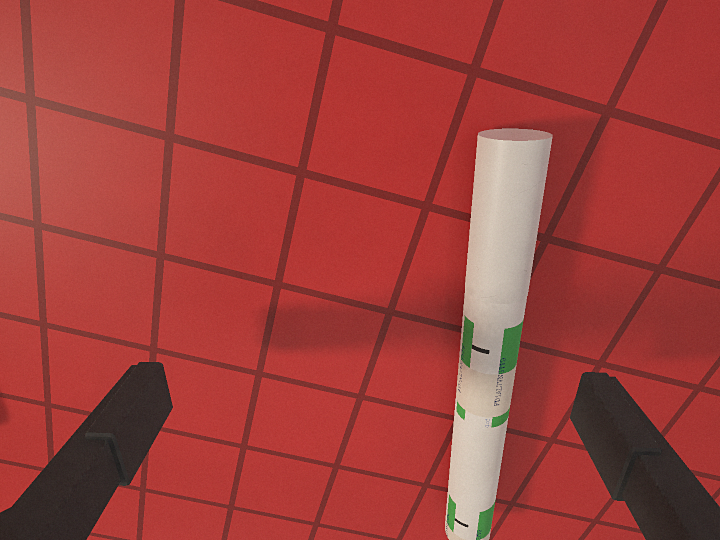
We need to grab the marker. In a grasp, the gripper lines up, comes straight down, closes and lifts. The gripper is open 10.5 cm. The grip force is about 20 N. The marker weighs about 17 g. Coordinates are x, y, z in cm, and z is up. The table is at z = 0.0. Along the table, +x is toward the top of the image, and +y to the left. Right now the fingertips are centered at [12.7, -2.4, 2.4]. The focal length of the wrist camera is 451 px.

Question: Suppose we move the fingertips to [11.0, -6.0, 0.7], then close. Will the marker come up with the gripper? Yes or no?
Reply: Yes
